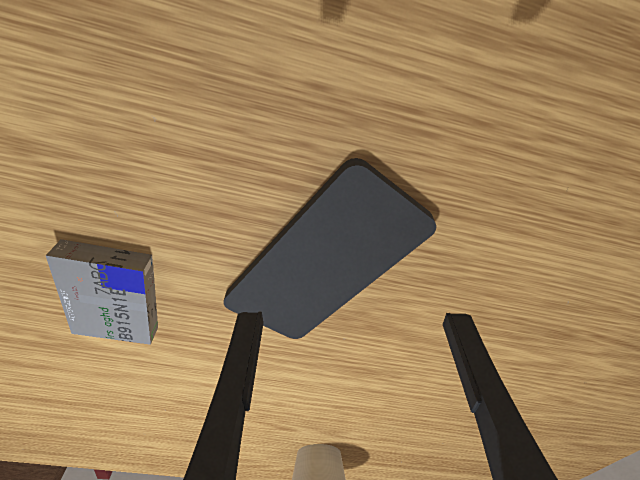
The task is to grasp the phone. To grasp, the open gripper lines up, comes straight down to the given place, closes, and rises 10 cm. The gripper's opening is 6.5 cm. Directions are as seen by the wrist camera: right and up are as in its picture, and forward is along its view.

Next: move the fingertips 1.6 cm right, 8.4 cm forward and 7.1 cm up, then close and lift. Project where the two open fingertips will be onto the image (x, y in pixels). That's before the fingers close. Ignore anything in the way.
(312, 168) and (421, 168)

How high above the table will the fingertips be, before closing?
0.6 cm

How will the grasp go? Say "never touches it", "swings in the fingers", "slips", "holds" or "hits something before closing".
slips
